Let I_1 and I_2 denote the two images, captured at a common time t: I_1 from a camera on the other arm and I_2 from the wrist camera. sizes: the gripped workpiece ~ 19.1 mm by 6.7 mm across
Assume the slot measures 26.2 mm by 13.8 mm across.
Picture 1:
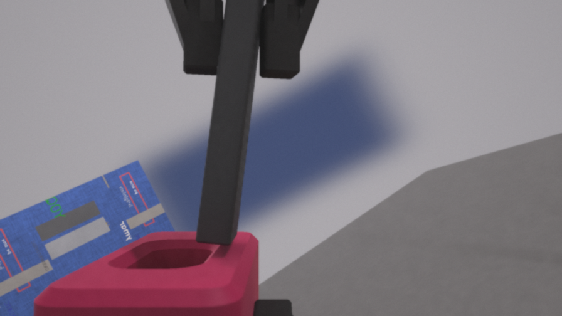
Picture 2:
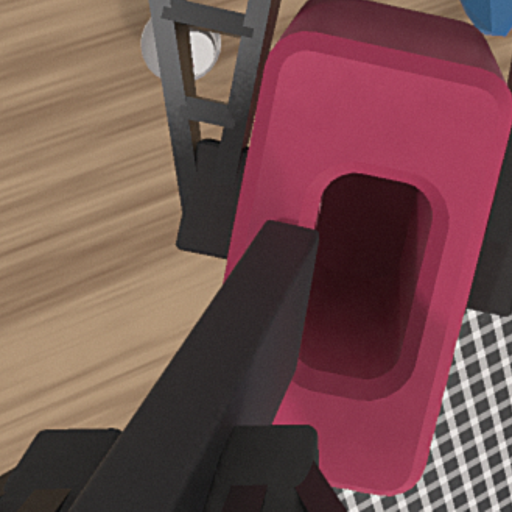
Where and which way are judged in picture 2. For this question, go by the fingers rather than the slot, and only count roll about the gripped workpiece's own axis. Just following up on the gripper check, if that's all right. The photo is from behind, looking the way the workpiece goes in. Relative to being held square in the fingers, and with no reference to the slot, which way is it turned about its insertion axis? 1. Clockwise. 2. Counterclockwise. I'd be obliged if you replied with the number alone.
1
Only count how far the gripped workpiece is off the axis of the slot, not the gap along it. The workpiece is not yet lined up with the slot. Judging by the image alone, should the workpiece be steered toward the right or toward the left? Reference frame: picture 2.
Toward the right
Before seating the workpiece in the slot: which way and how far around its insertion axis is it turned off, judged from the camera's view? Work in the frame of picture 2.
counterclockwise 1.8°
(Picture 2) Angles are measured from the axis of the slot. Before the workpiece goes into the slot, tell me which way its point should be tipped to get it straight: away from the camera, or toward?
Away
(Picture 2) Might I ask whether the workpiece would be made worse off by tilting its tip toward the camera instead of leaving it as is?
Yes
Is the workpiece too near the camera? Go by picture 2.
No
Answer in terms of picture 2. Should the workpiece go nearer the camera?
Yes
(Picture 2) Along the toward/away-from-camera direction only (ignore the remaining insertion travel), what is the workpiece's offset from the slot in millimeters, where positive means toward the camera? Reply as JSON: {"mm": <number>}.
{"mm": -2.5}
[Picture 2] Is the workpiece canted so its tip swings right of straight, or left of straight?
Right
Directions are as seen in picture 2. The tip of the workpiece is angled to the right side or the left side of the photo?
It is angled to the right side.
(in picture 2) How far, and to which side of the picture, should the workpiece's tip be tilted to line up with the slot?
6.4° to the left
